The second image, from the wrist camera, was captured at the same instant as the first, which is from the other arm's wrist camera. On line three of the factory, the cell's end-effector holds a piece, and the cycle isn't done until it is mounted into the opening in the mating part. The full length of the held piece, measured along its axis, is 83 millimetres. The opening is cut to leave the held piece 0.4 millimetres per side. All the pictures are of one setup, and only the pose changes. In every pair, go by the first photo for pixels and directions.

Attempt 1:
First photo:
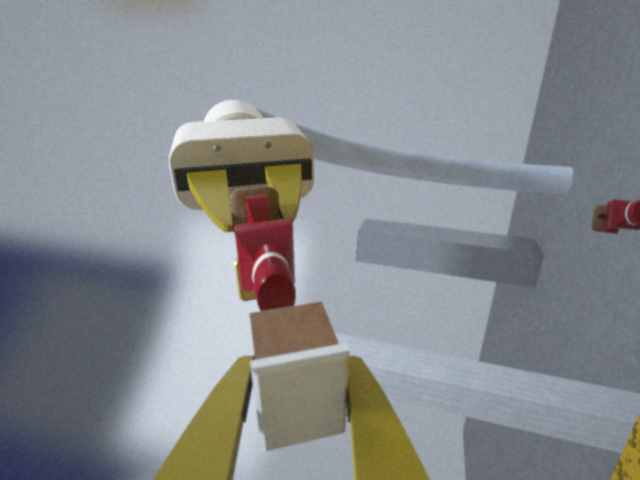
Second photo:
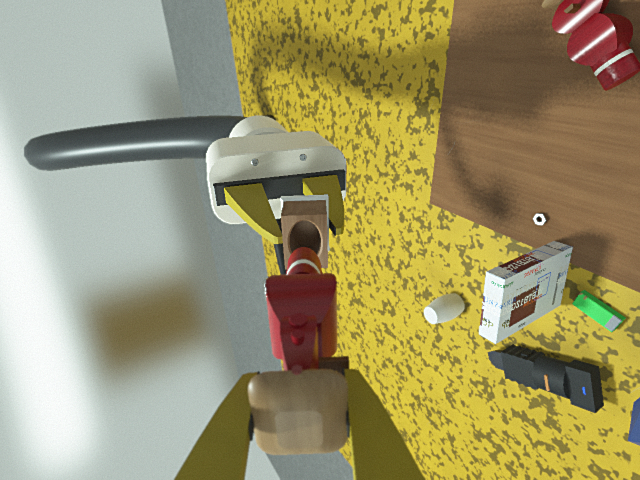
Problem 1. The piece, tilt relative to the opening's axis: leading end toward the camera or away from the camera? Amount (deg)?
0.0°
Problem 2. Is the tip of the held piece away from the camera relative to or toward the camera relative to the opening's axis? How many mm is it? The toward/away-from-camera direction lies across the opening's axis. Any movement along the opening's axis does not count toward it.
0.0 mm
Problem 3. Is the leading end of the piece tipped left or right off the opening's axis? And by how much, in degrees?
0.0°
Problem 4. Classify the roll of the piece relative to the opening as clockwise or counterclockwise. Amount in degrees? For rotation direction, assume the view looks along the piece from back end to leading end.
0.0°
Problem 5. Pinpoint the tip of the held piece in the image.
[276, 298]
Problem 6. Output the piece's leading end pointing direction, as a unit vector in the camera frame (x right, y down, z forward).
[0.25, 0.47, -0.85]

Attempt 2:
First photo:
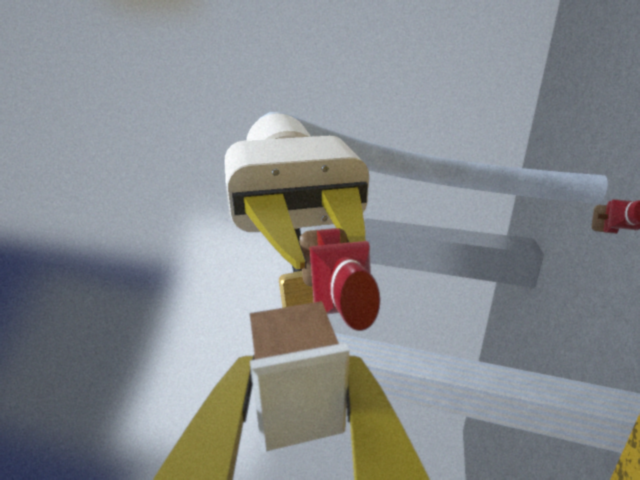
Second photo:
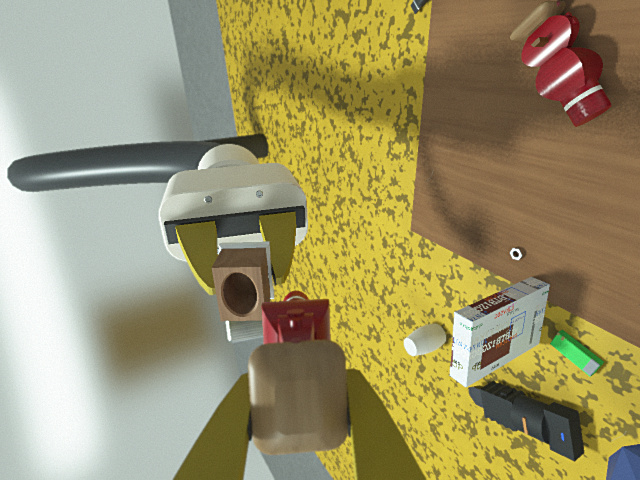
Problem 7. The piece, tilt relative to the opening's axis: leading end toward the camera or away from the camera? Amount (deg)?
20.2° toward
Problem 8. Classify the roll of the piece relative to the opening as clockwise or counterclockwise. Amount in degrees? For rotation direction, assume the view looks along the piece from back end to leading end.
0.0°
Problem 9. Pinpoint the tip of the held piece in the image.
[360, 301]
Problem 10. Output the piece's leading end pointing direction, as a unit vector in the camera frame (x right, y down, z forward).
[0.16, 0.16, -0.98]
